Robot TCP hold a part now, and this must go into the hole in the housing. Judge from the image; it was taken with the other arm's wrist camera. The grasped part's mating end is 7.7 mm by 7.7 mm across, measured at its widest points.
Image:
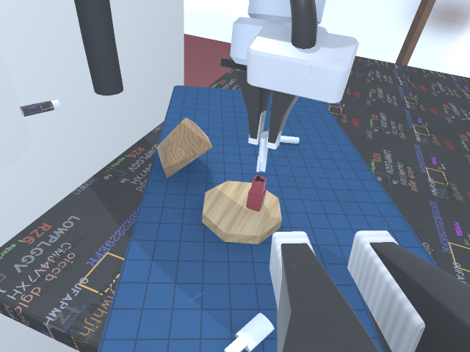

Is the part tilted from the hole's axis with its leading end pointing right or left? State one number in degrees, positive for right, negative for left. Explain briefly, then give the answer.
Leading end at (261,170)
30 mm back along its center line: (264,143)
If it were straight, that would be at (266,143)
The difference has a component of 2.2 px left
At about 1.1 px/mm, that's 2.2 / 1.1 = 2.0 mm
Its back end leans asin(2.0 / 30) = 4° that way, so its leading end points right
Answer: 4
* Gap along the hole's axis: 8.5 mm
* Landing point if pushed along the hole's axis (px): (259,177)
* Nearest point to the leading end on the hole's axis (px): (261,172)
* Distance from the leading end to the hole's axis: 3.2 mm
